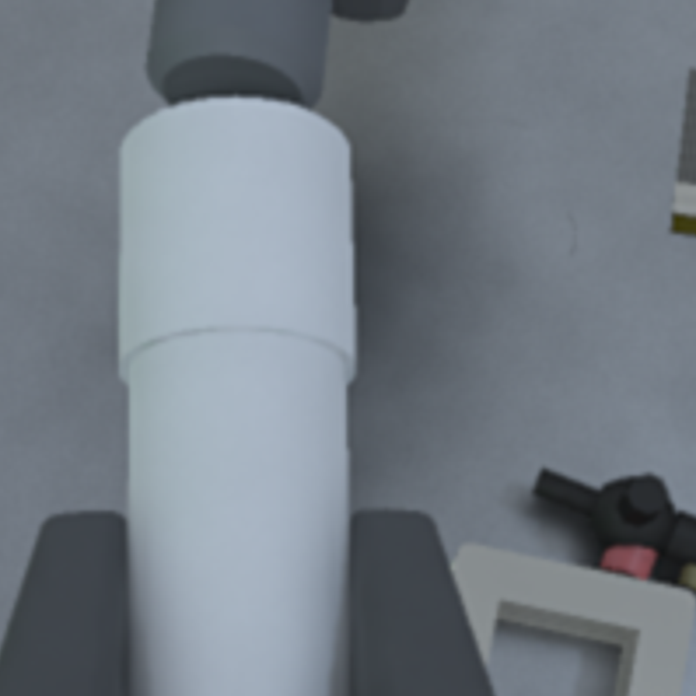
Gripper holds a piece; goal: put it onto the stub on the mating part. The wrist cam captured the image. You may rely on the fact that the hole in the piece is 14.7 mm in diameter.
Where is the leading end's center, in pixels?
[235, 153]

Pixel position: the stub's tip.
[232, 95]

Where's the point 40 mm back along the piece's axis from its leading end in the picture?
[239, 642]

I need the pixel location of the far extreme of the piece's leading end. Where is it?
[228, 204]

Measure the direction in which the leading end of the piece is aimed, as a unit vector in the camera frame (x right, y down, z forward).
[-0.02, -0.96, 0.27]

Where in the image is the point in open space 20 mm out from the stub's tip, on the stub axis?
[204, 324]

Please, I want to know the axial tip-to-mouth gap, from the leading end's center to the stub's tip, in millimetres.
3.5 mm

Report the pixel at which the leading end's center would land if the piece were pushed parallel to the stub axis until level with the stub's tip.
[240, 115]

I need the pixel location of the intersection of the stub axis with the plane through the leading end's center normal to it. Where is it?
[227, 133]

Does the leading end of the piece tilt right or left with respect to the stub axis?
left

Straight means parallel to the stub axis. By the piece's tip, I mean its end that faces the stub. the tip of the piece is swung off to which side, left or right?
left

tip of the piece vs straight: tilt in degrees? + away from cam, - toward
-2°

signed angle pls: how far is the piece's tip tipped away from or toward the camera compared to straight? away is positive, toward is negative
-2°

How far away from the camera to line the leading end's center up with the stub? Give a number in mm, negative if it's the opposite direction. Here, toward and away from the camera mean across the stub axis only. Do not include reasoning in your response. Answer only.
-2.7

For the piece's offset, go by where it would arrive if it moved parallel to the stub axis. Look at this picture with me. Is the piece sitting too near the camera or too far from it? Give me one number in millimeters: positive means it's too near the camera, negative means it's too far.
-2.7 mm
